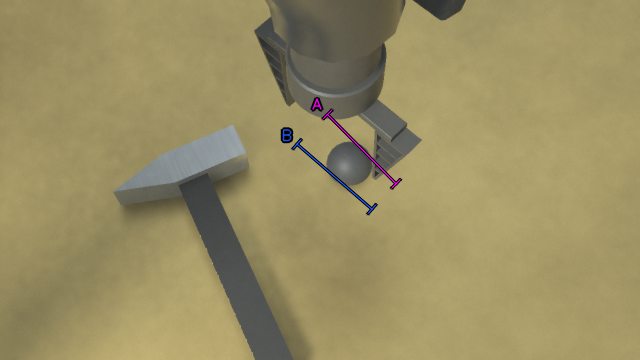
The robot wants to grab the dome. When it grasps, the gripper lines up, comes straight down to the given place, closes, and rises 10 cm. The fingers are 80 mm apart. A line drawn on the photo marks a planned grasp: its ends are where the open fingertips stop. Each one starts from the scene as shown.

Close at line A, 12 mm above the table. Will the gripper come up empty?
Yes

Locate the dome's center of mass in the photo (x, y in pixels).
(349, 160)

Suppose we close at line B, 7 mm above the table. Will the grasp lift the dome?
No.
